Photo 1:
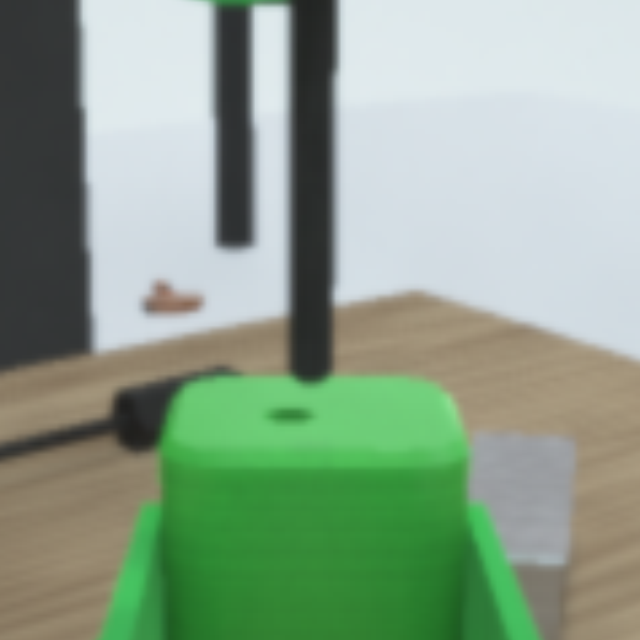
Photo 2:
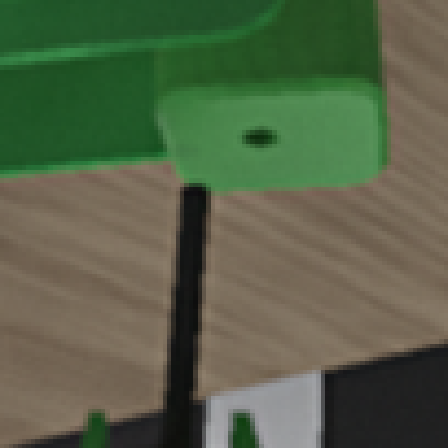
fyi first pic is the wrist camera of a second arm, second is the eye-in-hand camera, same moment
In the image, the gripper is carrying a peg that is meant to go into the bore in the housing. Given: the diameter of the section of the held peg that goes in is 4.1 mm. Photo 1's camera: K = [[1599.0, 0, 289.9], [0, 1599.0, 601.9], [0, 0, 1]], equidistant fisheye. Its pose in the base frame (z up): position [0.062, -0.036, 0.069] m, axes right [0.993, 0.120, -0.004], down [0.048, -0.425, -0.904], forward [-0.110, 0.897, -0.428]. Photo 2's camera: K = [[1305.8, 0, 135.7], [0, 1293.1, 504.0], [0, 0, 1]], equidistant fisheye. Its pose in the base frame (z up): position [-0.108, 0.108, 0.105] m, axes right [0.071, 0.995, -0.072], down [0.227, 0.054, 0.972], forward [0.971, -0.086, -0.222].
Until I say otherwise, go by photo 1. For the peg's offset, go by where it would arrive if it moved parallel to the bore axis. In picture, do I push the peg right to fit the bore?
No

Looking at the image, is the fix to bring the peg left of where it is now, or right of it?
The fix is to bring it left.

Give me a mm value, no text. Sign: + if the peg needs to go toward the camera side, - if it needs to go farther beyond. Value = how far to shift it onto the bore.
-8.8

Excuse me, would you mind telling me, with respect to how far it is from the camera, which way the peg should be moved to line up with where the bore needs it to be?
Farther from the camera

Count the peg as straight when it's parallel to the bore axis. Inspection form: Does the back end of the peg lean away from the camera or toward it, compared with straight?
The back end leans 4.1° toward the camera.
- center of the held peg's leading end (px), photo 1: (310, 379)
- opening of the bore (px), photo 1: (290, 415)
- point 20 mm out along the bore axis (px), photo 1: (290, 207)
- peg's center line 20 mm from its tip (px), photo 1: (312, 158)
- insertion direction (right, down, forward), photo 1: [0.00, 0.93, 0.37]
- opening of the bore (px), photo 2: (260, 138)
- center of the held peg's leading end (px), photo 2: (196, 186)
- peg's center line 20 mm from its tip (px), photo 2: (185, 325)
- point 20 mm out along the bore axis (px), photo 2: (263, 274)
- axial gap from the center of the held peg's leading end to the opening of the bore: 5.8 mm
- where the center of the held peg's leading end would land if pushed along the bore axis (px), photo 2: (195, 149)
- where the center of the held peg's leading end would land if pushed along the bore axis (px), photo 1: (310, 441)
